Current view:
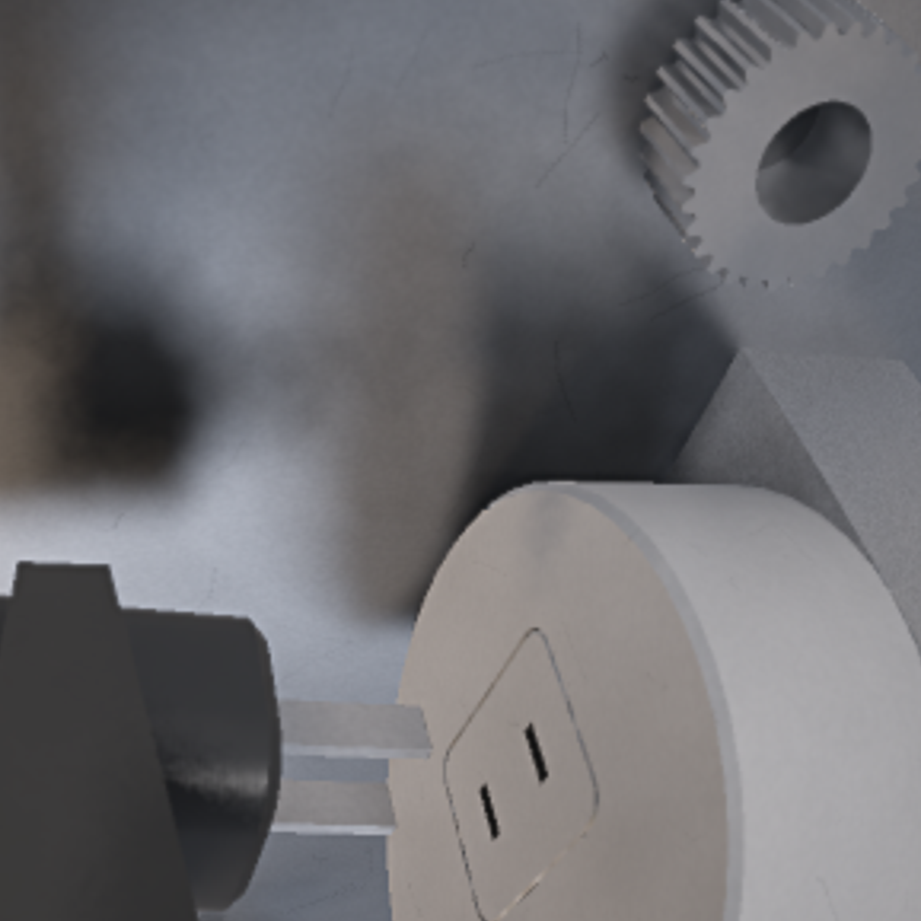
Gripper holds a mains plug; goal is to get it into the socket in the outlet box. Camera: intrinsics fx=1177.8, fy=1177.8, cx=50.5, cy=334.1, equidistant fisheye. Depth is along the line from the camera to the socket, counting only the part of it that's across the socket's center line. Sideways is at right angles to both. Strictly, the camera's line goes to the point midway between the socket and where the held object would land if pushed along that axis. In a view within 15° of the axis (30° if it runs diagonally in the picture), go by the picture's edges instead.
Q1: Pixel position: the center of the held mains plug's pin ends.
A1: [408, 771]
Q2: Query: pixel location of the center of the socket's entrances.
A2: [512, 783]
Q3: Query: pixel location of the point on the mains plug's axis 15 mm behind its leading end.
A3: [274, 767]
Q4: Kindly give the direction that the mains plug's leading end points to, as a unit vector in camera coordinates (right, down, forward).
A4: [0.99, 0.11, 0.01]
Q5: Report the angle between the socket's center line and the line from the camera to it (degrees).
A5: 61
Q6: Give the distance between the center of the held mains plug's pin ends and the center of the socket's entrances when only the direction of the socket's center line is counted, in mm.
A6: 11
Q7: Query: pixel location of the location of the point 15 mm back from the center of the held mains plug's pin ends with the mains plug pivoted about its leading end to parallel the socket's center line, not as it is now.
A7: [276, 776]
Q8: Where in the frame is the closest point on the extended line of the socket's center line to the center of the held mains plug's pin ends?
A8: [417, 789]
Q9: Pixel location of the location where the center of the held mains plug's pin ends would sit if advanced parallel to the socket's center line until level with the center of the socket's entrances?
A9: [502, 766]
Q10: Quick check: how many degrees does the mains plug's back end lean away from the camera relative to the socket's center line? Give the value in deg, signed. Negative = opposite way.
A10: 4
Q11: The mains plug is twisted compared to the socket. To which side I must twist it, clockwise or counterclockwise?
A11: Clockwise
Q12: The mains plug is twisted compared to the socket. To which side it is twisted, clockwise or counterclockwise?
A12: Counterclockwise
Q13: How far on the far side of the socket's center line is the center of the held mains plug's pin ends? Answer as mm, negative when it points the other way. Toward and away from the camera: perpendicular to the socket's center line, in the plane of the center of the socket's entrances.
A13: 2
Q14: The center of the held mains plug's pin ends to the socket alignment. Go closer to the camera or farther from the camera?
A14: closer
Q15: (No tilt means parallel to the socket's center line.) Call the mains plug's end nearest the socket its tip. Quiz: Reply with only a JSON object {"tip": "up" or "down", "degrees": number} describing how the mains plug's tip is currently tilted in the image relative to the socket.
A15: {"tip": "down", "degrees": 4}
